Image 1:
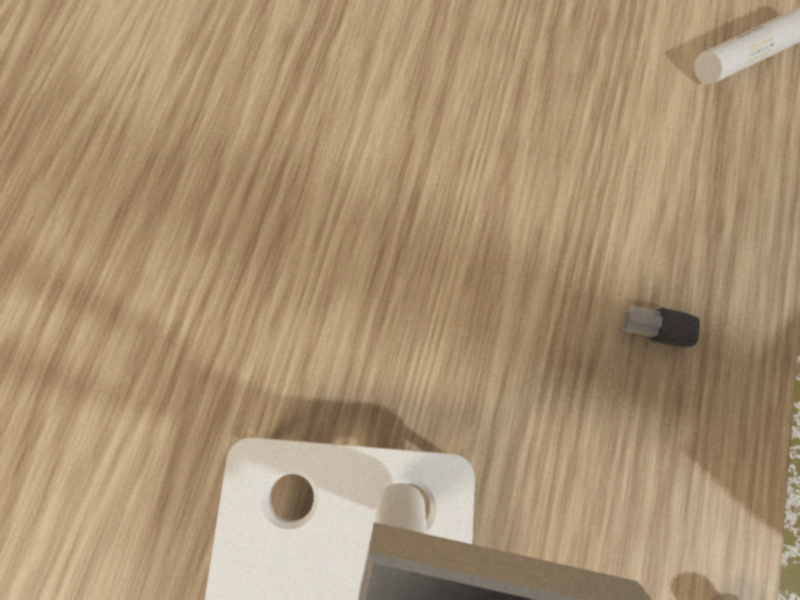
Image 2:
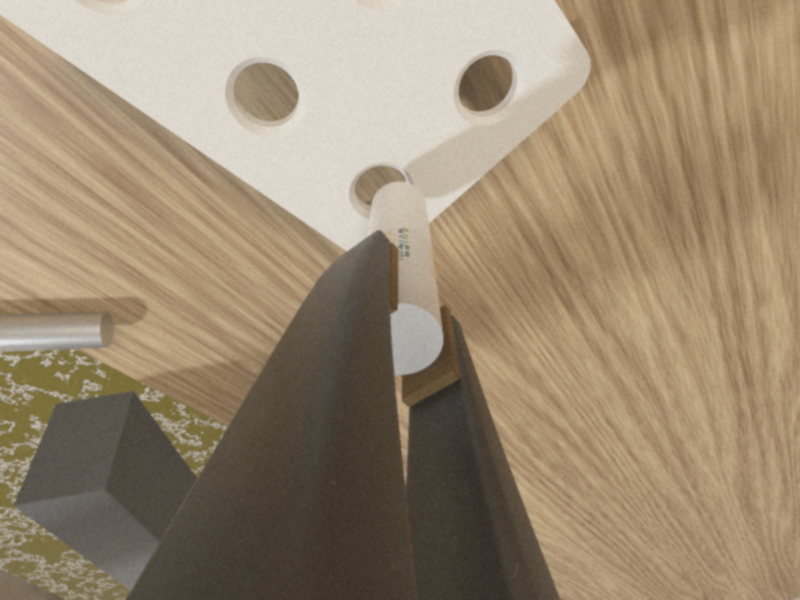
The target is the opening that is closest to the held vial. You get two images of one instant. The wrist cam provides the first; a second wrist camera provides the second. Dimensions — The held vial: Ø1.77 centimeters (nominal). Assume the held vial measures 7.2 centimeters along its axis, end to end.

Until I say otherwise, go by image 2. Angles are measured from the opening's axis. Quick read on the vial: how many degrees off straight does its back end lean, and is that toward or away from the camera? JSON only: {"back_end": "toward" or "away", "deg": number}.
{"back_end": "toward", "deg": 13}
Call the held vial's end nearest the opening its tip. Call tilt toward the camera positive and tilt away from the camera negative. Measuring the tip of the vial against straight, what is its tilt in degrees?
-13°
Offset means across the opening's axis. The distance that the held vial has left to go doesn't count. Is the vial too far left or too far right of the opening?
right
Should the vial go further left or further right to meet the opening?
left
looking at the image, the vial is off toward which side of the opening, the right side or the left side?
the right side
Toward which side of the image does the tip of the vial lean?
Right
